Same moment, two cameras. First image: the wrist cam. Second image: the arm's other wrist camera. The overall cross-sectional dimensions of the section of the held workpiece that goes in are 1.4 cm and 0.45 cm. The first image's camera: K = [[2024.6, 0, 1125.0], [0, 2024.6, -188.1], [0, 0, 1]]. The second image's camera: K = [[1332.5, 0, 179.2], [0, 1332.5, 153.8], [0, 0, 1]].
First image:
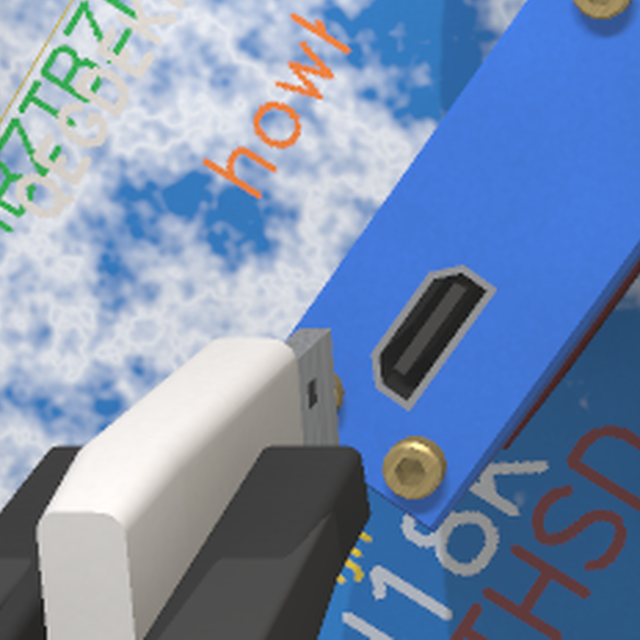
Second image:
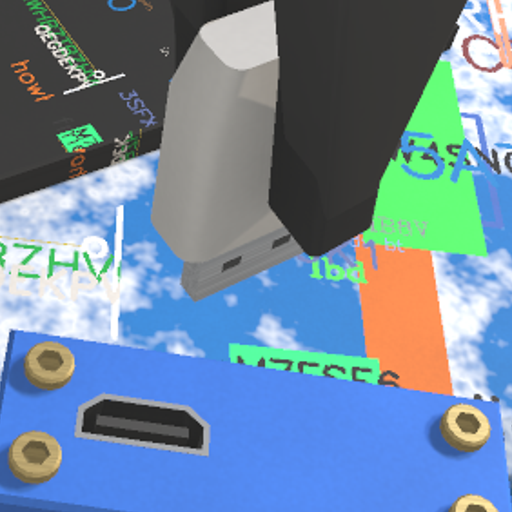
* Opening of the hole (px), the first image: (426, 331)
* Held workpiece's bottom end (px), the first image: (312, 404)
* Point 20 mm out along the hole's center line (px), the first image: (343, 413)
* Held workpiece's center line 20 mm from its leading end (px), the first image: (190, 524)
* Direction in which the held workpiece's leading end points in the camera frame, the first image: [0.07, -0.17, 0.98]
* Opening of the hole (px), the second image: (143, 422)
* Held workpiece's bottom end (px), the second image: (238, 262)
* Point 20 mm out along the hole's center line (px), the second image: (171, 325)
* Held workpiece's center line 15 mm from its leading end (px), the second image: (260, 165)
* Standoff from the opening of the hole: 30.4 mm
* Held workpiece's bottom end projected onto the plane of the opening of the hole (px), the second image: (188, 417)
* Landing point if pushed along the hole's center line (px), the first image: (443, 281)
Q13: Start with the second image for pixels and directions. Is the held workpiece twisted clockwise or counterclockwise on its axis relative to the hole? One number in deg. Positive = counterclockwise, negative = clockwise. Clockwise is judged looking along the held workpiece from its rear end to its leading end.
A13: +36
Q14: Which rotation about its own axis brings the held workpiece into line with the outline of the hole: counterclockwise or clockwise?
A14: Clockwise
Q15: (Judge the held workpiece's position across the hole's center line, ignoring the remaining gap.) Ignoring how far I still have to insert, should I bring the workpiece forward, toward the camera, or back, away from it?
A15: I should bring it forward.
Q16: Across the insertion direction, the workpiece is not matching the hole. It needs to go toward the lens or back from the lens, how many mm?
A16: Toward the lens, 2.5 mm.
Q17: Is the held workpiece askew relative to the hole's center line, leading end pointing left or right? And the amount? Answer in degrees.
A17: 3° right
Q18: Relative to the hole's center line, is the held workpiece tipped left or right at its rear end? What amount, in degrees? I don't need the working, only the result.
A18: 3° left
